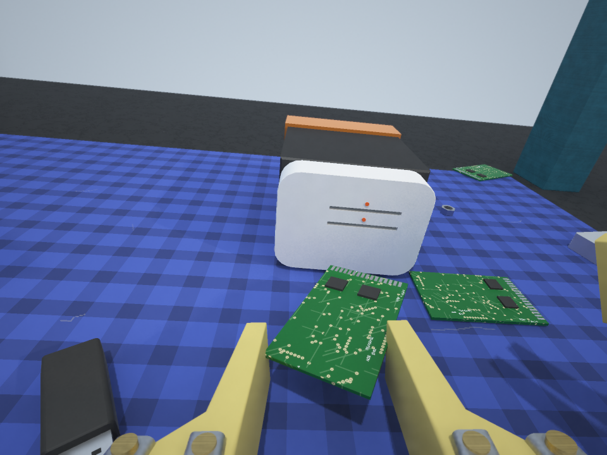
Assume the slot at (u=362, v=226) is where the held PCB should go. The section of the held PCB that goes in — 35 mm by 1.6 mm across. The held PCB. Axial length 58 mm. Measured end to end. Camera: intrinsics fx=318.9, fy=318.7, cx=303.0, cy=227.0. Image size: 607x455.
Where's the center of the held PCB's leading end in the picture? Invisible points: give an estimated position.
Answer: [367, 275]

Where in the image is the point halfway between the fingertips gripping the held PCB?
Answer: [326, 351]

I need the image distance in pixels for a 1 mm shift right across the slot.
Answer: 2.0

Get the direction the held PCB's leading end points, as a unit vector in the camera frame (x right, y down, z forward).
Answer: [0.44, -0.39, 0.81]

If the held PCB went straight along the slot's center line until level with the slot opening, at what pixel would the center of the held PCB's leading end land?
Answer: [359, 243]

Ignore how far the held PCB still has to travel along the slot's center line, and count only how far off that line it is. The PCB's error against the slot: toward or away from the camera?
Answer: Away

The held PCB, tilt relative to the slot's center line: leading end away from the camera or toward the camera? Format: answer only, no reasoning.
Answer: Away

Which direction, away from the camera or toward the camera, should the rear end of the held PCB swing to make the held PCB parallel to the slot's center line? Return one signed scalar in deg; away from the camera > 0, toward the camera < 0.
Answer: 12.0

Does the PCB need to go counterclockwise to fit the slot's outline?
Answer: No

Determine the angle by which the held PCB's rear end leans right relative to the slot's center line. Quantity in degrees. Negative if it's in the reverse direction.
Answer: -23.0

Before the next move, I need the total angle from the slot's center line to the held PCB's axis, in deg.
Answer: 25.8°
